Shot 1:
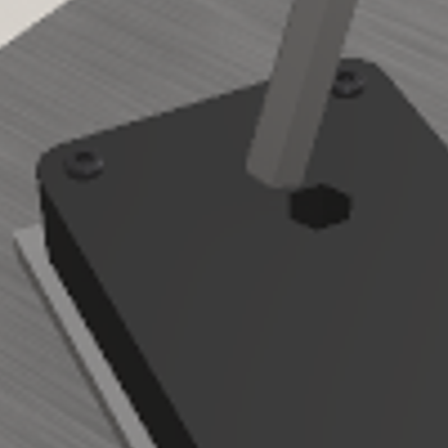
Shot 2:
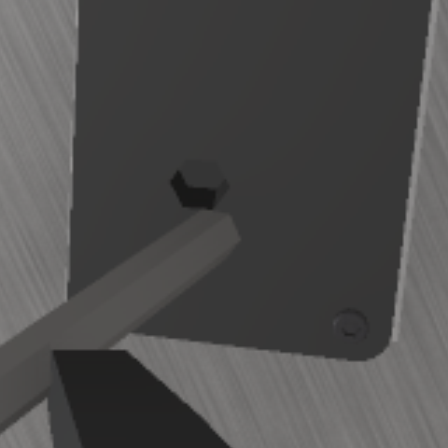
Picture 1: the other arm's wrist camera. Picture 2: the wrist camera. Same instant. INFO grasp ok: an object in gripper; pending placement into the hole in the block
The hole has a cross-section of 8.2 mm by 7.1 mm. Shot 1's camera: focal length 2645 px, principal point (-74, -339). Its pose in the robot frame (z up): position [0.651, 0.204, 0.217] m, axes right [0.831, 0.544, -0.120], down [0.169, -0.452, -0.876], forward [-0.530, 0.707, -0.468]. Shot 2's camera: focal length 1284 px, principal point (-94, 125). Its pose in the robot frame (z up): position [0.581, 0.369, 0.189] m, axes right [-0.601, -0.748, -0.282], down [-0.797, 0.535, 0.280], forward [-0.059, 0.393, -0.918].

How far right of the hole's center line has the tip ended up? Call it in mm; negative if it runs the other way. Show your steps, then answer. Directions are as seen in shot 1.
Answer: Tip at (273, 172), hole at (319, 206)
Gap along the axis ≈ 1.2 mm
Pushed straight in, it lands at (273, 180)
Its miss has a component of 43.6 px left
Scale that way ≈ 8.79 px/mm
Offset = 43.6 / 8.79 = 5.0 mm
So: -5.0

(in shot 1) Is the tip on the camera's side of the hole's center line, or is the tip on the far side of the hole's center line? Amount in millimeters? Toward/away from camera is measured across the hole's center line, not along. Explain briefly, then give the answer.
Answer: Shot 1: tip at (273, 172), hole at (319, 206)
Shot 2: tip at (215, 232), hole at (199, 184)
Let g be the gap along the axis, d the offset away from shot 1's camera, and s the offset to the right in shot 1
s ≈ -5.0 mm
In shot 1 it looks 4.0 mm out along the axis: 0.76 g + 0.65 d + 0.01 s = 4.0
In shot 2 it looks 6.0 mm out along the axis: 0.33 g + 0.91 d - 0.24 s = 6.0
Solving: g = 1.2 mm, d = 4.8 mm
So: Far side, 4.8 mm

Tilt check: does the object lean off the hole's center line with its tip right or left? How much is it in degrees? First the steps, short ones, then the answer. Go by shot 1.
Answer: Tip at (273, 172)
20 mm back along its center line: (317, 27)
If it were straight, that would be at (262, 32)
The difference has a component of 54.9 px right
At about 8.99 px/mm, that's 54.9 / 8.99 = 6.1 mm
Its rear end leans asin(6.1 / 20) = 18° that way, so its tip points left
So: Left, 18 deg

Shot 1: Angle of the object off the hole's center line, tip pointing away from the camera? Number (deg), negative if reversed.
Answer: -6
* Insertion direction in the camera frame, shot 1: [0.12, 0.88, 0.47]
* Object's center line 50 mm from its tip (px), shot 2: (39, 360)
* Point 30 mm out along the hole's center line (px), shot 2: (181, 267)
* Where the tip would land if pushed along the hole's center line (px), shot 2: (216, 229)
